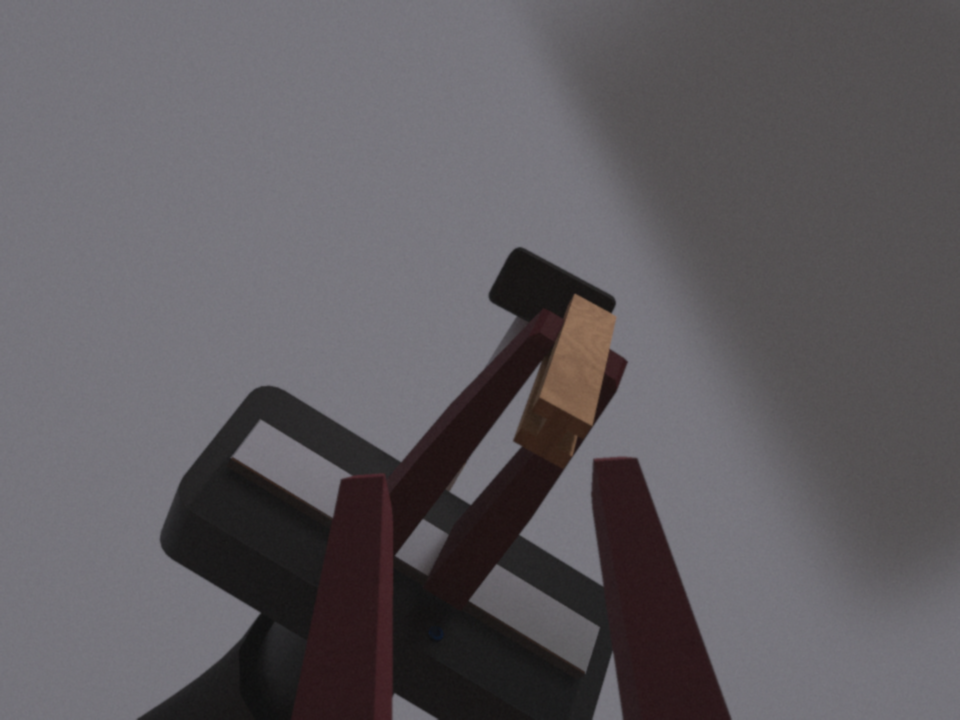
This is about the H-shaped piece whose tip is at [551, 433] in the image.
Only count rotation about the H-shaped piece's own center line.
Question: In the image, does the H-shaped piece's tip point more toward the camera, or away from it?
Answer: Toward
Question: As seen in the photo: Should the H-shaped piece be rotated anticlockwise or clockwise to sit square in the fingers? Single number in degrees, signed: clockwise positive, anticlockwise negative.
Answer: 4
